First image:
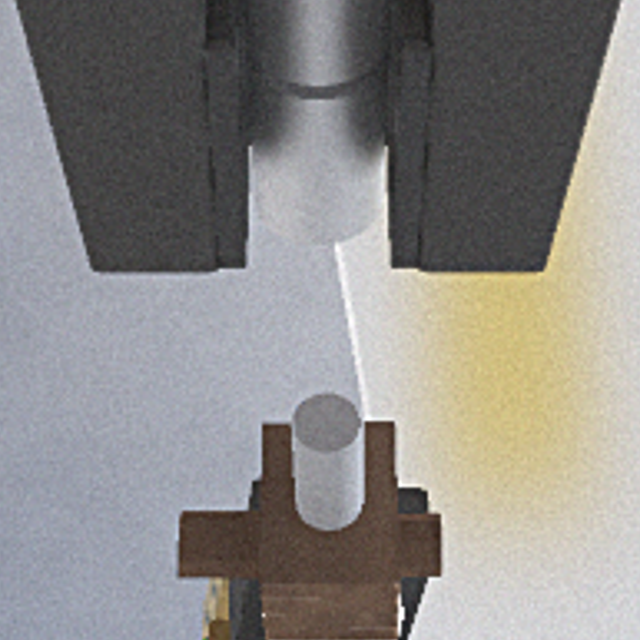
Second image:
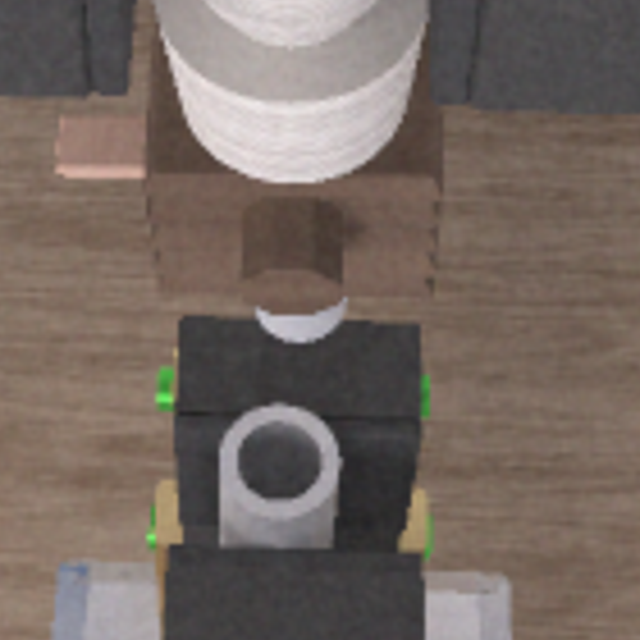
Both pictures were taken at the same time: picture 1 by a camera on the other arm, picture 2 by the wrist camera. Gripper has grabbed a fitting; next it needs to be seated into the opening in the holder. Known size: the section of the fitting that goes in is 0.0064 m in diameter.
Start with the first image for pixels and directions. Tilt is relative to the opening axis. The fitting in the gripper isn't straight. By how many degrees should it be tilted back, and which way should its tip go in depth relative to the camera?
2°, tip away from the camera
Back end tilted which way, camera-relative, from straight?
Away from the camera.
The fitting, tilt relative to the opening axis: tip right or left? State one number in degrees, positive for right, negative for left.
-1
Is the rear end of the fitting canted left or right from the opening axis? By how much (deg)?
Right, 1°
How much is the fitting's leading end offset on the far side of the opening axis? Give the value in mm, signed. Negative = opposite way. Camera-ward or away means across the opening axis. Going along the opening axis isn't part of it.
-1
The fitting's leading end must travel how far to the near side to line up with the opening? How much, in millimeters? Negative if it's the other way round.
-1
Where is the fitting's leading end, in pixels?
x=326, y=422
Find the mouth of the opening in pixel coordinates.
x=318, y=195
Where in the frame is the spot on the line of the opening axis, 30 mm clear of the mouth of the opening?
x=318, y=415
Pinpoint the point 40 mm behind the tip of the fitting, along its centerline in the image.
x=332, y=614
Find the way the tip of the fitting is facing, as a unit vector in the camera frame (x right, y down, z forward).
[-0.02, -0.61, -0.79]
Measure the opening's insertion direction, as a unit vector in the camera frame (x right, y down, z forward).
[0.00, -0.64, -0.77]
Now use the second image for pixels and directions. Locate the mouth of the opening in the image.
x=279, y=461
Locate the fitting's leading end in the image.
x=299, y=301
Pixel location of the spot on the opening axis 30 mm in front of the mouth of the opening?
x=286, y=288
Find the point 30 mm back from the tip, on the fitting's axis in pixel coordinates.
x=294, y=73
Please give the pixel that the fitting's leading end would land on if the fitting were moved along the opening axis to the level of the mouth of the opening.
x=291, y=470
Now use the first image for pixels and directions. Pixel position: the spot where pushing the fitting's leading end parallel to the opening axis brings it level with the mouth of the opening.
x=328, y=205
